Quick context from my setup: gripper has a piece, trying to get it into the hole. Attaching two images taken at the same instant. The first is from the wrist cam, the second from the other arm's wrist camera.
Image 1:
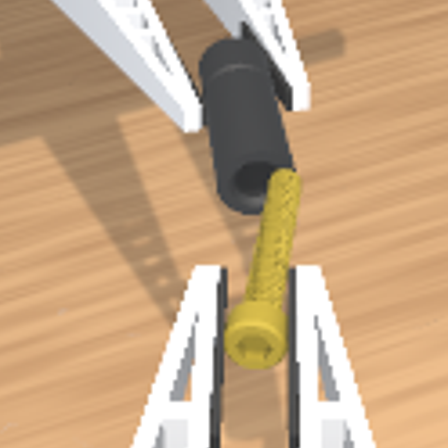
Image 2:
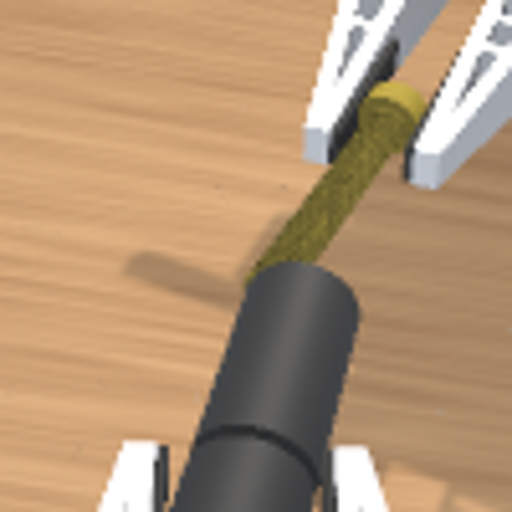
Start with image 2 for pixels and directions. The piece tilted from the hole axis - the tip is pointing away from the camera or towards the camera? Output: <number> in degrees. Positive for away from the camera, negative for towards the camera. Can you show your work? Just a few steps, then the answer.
Tip at (263, 294)
30 mm back along its center line: (382, 132)
If it were straight, that would be at (317, 132)
The difference has a component of 24.9 px towards the camera
At about 7.09 px/mm, that's 24.9 / 7.09 = 3.5 mm
Its back end leans asin(3.5 / 30) = 7° that way, so its tip points away from the camera
So: 7
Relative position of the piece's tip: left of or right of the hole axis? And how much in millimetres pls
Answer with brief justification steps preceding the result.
Tip at (263, 294), hole at (302, 308)
Gap along the axis ≈ 0.7 mm
Pushed straight in, it lands at (261, 298)
Its miss has a component of 41.5 px left
Scale that way ≈ 9.89 px/mm
Offset = 41.5 / 9.89 = 4.2 mm
So: left, 4.2 mm
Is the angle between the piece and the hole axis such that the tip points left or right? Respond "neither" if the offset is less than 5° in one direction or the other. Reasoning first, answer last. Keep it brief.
Tip at (263, 294)
30 mm back along its center line: (382, 132)
If it were straight, that would be at (317, 132)
The difference has a component of 61.4 px right
At about 8.63 px/mm, that's 61.4 / 8.63 = 7.1 mm
Its back end leans asin(7.1 / 30) = 14° that way, so its tip points left
So: left
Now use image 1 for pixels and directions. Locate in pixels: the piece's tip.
(286, 182)
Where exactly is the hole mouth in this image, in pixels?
(257, 183)
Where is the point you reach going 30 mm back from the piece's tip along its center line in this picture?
(260, 317)
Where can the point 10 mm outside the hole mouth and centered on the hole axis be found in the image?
(266, 227)
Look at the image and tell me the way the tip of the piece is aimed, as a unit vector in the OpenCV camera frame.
[0.10, -0.45, 0.89]
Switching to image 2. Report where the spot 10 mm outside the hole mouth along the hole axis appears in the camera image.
(320, 248)
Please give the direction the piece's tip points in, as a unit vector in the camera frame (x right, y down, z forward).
[-0.46, 0.58, -0.67]
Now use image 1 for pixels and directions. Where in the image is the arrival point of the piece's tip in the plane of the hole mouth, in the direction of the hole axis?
(285, 179)
